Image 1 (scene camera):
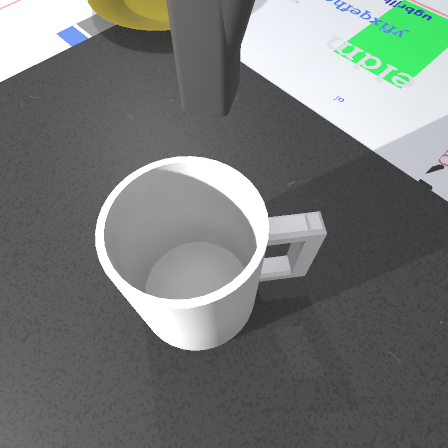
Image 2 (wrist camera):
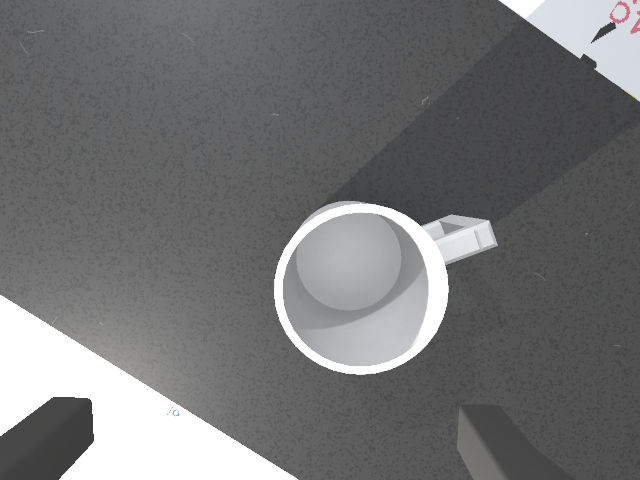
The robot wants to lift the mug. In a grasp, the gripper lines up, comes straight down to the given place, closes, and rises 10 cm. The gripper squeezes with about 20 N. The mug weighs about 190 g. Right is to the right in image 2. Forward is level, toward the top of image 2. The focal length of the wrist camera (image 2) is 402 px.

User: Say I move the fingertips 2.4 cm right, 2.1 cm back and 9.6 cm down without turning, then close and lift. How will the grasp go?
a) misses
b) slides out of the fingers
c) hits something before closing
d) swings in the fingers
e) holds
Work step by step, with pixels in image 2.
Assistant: Open fingertips: (266, 347) and (439, 350)
Their height above the table: 7.0 cm
Way in: clear.
The fingers overlap it by 1.7 cm from their tips.
They meet a corner or a slope.
That's too steep for friction to hold.
Answer: b
